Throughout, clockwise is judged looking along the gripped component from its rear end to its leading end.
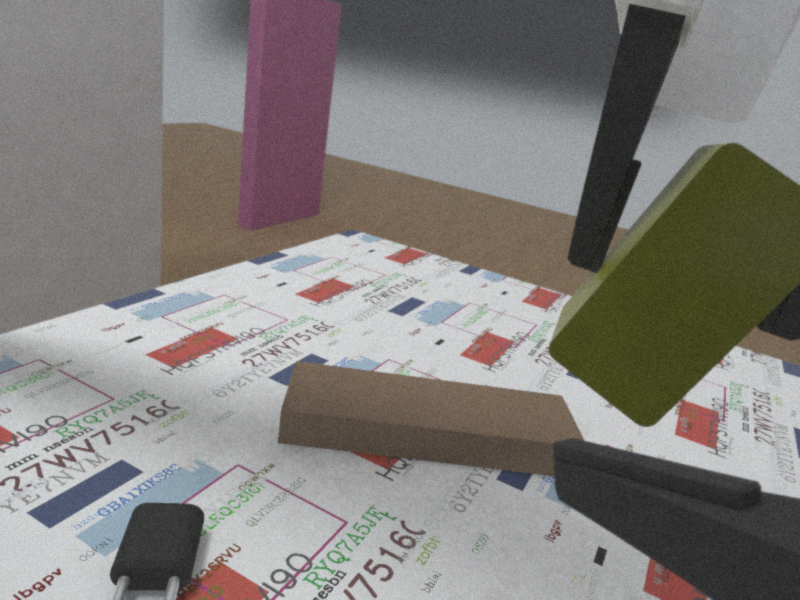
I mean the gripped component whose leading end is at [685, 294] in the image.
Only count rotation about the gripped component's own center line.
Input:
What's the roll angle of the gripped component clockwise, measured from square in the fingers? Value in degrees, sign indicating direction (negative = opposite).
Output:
-19
